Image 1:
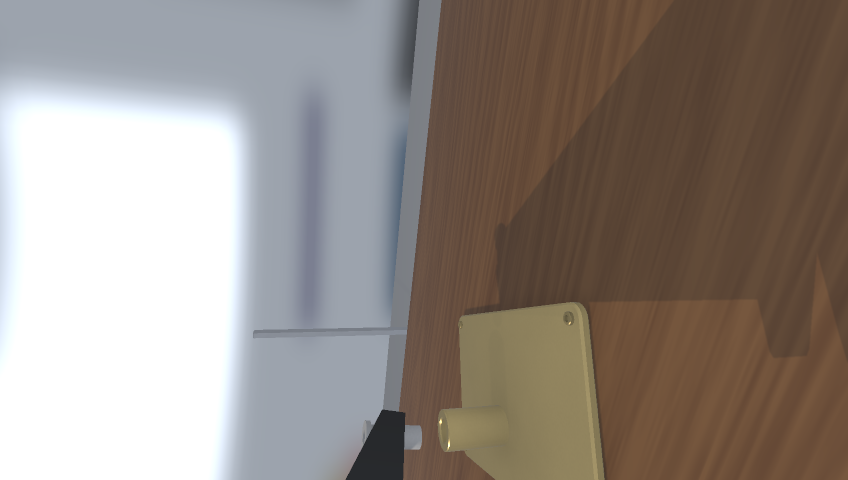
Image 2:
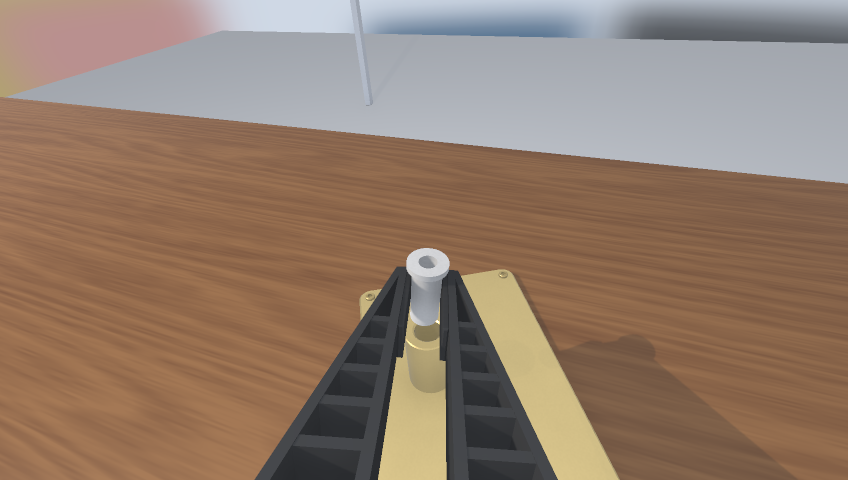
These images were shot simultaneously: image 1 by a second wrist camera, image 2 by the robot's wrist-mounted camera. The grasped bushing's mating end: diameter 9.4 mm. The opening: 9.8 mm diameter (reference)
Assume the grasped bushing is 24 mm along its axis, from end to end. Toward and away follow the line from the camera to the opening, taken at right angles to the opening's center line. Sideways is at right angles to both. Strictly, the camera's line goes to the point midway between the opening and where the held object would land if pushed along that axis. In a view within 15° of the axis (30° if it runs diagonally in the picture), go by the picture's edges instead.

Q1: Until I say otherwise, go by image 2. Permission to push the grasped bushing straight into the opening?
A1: Not yet. Swing the grasped bushing's tail end 5.8° left, pivoting on its tip. Shift the grasped bushing 0.8 mm right and 3.3 mm to the far side. Then slide it straight in.
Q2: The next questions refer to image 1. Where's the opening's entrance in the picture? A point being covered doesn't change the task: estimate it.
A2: (442, 430)
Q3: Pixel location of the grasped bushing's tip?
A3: (419, 437)
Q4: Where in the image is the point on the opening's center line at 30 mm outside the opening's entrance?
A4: (375, 436)
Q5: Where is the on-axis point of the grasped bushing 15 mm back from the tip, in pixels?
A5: (384, 437)
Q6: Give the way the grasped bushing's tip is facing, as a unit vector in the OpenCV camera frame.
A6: [0.96, 0.13, 0.26]
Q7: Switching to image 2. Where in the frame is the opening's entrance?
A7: (427, 329)
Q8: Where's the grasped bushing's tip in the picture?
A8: (424, 314)
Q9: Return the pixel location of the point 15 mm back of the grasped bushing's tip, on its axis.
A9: (426, 282)
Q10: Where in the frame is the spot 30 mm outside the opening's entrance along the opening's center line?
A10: (422, 267)
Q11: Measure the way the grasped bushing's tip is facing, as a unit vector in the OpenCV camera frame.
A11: [-0.05, 0.76, 0.65]
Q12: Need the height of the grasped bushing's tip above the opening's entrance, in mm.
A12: 11.7 mm
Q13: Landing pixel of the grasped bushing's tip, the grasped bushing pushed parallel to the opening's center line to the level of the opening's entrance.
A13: (426, 337)
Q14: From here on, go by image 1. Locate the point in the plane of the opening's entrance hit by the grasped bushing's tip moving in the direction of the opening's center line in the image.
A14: (445, 434)
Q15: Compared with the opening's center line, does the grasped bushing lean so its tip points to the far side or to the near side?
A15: far side
